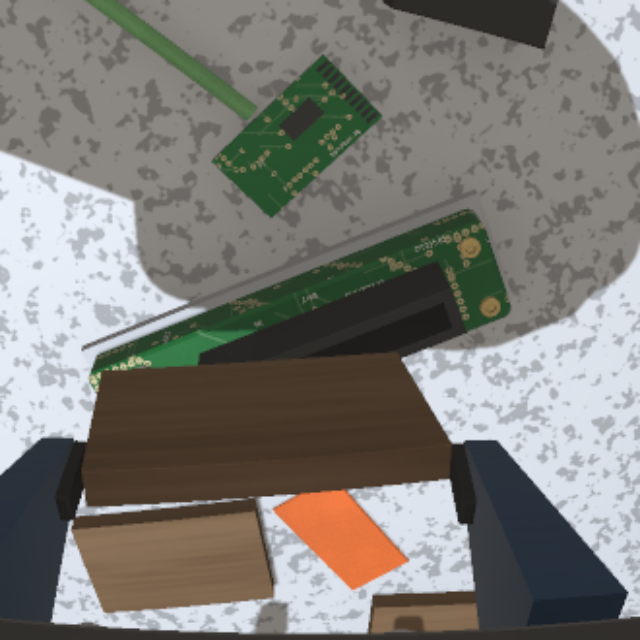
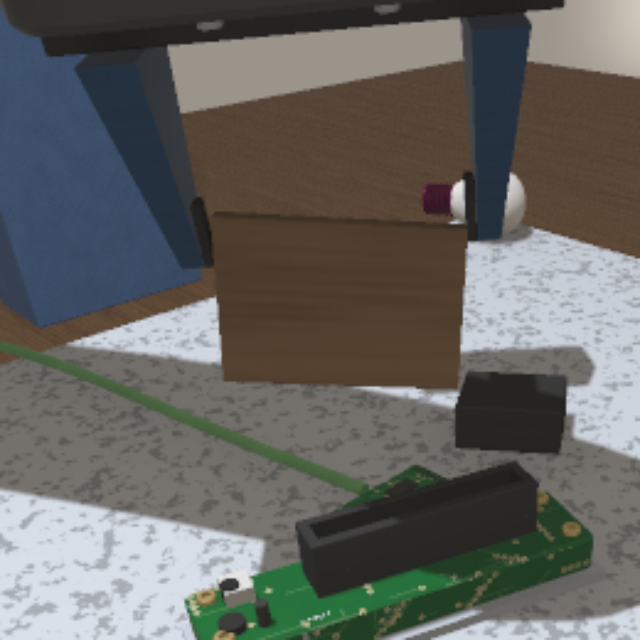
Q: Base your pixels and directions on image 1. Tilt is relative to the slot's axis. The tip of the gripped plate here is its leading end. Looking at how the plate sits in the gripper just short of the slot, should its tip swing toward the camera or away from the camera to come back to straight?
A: Its tip should swing 6° toward the camera.

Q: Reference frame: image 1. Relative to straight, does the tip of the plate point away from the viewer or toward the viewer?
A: away

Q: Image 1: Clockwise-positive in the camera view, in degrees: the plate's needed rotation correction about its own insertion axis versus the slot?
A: -22°

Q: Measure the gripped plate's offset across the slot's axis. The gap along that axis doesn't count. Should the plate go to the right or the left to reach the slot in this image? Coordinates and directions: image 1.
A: The right

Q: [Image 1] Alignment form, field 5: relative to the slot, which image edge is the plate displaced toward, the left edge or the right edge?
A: Left edge

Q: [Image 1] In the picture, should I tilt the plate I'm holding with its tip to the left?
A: No

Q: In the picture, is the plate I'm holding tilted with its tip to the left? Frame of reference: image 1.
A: Yes

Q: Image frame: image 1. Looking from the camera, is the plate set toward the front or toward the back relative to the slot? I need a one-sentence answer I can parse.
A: It is set toward the front.
